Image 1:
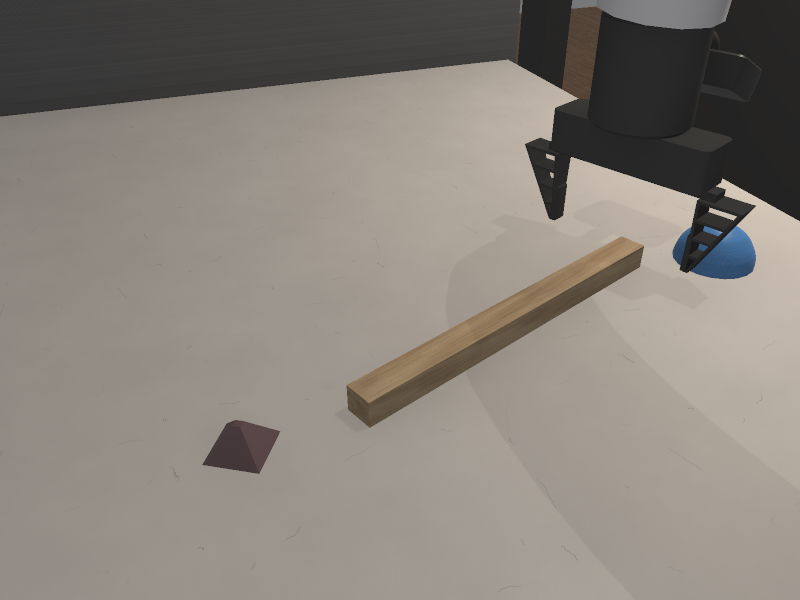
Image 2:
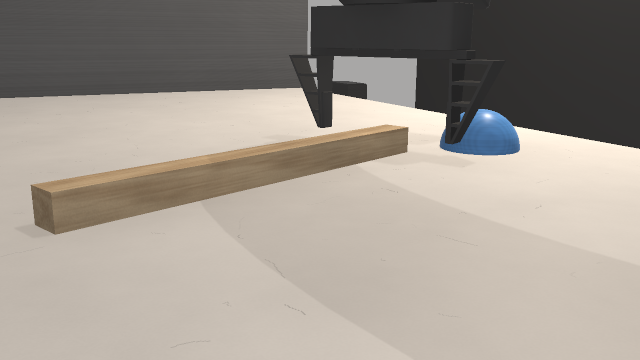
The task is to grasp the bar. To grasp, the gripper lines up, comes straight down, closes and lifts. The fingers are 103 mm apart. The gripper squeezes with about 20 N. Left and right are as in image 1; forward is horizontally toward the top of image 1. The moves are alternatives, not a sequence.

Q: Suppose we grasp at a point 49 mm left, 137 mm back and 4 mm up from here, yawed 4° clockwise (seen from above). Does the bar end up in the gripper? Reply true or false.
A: false

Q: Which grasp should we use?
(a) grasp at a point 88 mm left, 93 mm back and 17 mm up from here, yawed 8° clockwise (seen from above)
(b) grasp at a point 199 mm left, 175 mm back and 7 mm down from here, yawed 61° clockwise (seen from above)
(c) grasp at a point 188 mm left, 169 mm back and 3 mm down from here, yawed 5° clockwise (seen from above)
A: (c)

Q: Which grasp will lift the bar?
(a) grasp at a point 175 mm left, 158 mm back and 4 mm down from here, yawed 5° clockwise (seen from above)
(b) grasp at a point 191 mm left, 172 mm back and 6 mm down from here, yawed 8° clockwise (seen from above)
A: (a)

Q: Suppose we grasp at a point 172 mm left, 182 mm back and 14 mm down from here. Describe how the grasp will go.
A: A finger hits the table on the way in.

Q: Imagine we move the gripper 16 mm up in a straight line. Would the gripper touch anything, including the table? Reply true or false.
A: false
